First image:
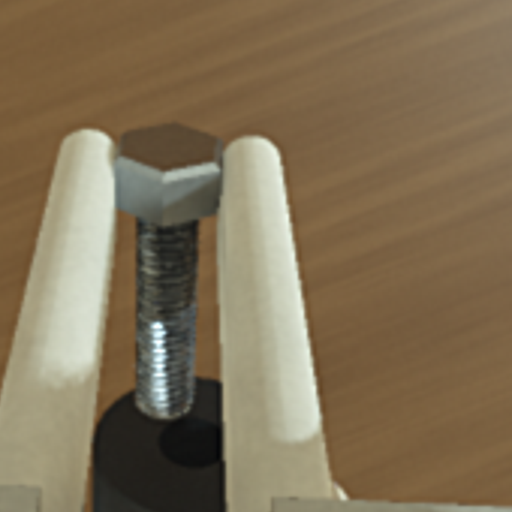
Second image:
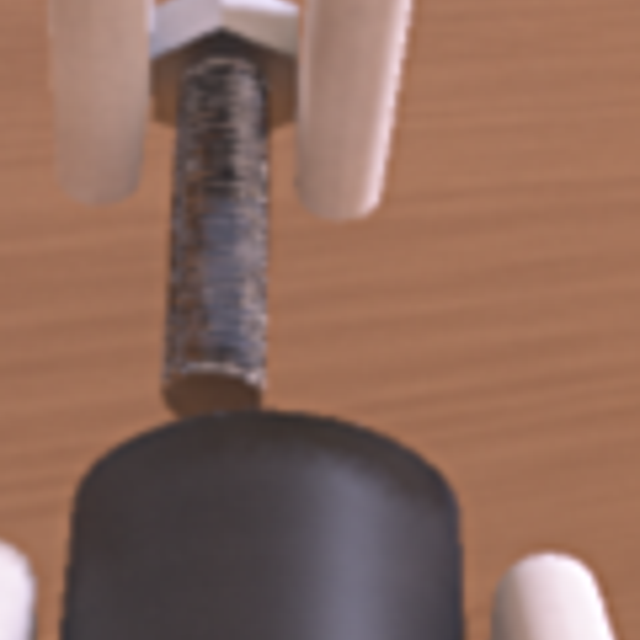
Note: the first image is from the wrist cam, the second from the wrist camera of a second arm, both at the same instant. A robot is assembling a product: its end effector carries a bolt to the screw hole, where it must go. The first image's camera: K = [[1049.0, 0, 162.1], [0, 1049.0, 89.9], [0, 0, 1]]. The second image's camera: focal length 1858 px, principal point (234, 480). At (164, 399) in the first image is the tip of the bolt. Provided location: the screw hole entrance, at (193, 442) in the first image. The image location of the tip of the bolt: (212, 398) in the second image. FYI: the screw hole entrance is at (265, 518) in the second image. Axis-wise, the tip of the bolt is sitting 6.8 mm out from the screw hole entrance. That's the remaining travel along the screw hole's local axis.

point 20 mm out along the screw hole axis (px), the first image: (201, 283)
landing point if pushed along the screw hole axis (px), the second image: (207, 501)
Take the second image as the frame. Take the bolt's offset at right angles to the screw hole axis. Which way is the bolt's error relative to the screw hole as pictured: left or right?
Left
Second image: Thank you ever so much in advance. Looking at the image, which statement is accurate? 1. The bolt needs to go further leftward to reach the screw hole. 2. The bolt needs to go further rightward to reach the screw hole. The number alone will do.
2
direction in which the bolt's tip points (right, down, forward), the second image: [-0.02, 0.84, -0.55]
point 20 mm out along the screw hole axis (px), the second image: (274, 238)
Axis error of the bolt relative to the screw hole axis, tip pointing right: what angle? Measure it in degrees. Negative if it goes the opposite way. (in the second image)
1
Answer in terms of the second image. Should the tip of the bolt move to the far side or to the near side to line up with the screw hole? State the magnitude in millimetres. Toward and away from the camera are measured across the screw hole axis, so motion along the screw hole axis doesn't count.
far side, 1.5 mm
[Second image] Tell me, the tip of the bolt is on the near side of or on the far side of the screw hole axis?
near side
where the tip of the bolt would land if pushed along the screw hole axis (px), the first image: (162, 450)
